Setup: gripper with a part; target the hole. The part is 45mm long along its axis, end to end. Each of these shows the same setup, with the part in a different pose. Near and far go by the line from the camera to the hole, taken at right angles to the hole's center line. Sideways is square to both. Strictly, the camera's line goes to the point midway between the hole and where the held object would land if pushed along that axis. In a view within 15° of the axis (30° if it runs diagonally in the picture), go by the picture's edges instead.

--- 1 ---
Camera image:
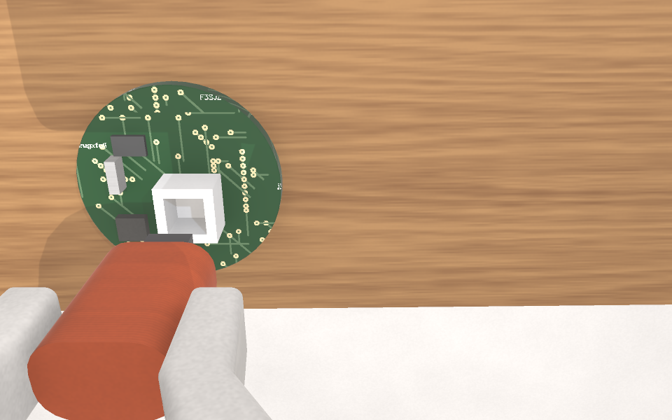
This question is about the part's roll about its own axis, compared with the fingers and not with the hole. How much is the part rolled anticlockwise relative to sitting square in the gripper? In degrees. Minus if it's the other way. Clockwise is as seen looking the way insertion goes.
0

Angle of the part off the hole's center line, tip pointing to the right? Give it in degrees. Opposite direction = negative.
0

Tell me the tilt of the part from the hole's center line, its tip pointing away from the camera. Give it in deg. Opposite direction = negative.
0

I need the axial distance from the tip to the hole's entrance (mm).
17.9 mm

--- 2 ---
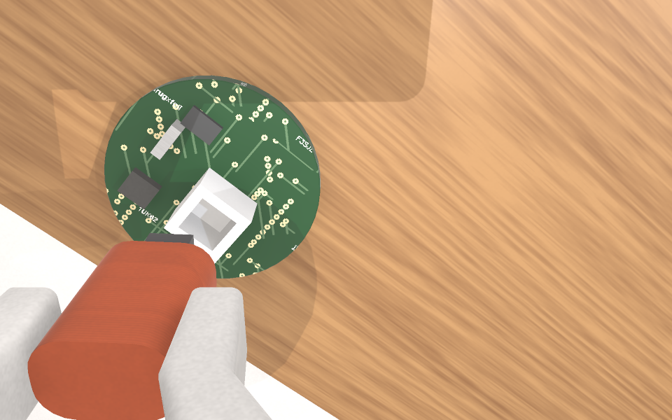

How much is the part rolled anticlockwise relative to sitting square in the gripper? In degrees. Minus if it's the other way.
-3

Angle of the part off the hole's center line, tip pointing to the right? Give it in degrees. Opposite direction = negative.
0

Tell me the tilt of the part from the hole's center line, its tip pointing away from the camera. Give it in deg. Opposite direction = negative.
0

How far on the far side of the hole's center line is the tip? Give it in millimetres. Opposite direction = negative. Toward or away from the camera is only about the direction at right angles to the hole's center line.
4.8

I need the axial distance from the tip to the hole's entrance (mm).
10.0 mm

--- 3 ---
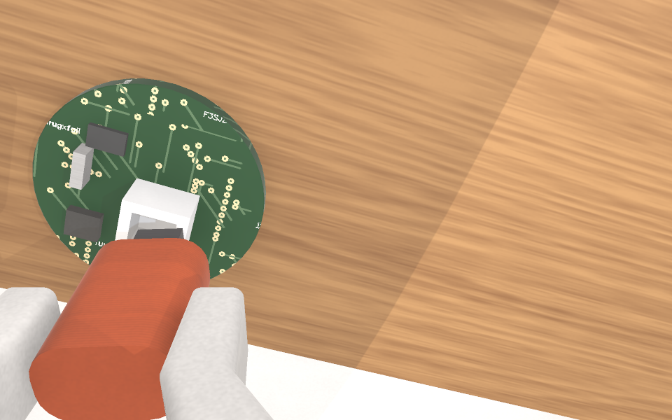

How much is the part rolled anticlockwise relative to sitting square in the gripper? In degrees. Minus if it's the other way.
0

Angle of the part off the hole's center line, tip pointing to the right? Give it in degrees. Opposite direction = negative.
-2

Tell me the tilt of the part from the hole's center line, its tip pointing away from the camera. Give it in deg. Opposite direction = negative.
2

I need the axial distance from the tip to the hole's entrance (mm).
1.8 mm

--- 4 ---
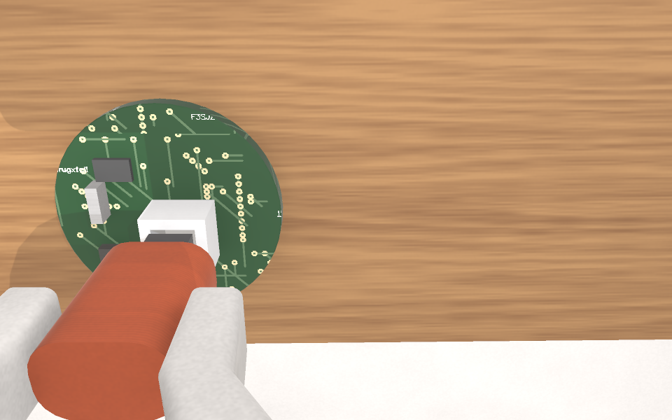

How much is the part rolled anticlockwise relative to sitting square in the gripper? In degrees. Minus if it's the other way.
0

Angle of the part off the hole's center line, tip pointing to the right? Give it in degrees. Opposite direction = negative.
0

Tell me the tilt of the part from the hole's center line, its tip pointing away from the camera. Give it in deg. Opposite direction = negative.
0

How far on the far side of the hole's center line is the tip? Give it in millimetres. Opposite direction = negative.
0.0

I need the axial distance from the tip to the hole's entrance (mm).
1.1 mm
